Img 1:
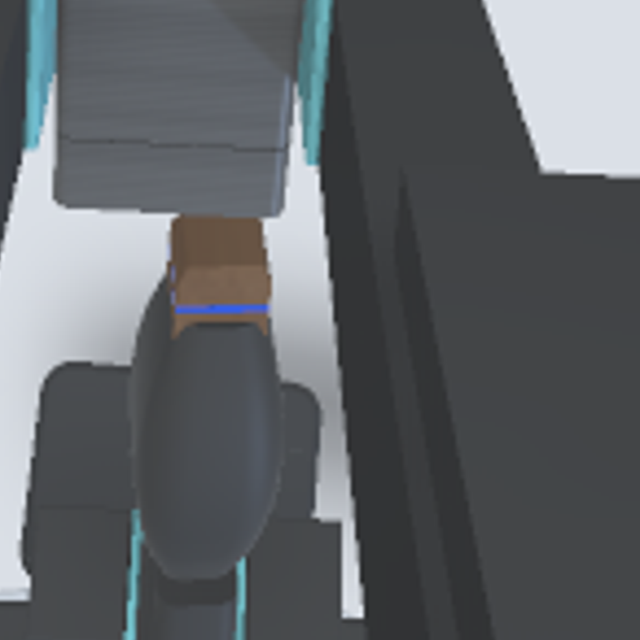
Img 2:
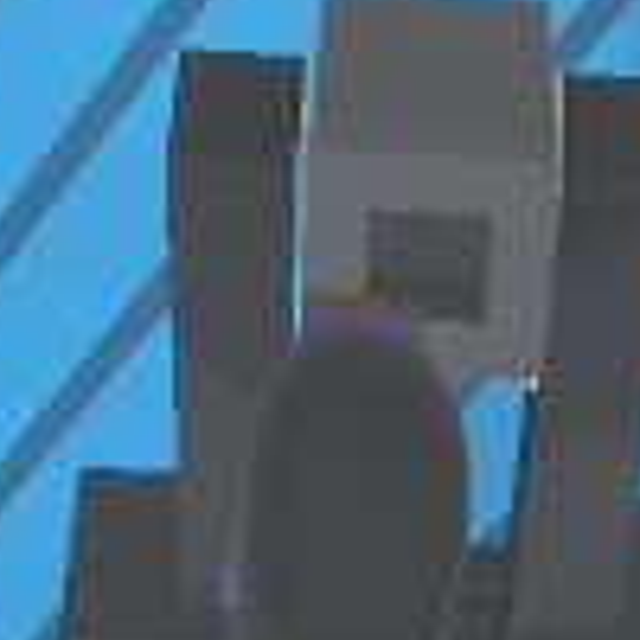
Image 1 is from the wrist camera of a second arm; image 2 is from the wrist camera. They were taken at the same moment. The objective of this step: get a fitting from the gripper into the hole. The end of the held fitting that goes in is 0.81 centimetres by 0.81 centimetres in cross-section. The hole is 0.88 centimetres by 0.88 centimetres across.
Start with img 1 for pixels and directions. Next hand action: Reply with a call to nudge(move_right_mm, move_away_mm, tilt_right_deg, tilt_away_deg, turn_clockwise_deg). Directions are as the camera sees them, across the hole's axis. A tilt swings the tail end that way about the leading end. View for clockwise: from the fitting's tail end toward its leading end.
nudge(-4.7, -2.2, 1, 0, -6)
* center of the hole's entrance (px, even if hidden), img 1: (172, 136)
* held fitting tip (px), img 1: (221, 238)
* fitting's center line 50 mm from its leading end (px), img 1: (187, 600)
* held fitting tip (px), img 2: (356, 337)
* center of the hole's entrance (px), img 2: (427, 268)
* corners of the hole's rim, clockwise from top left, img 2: (368, 210), (493, 217), (484, 324), (363, 317)
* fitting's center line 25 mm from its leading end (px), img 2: (346, 561)
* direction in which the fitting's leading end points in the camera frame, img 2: [-0.02, -0.62, 0.78]
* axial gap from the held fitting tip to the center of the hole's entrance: 13.2 mm
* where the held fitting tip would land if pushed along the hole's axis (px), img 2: (362, 237)
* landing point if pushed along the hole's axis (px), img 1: (231, 122)
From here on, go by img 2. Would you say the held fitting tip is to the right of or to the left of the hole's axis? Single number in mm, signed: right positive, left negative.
-4.7
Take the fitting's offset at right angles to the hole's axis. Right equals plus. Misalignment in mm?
-4.7 mm
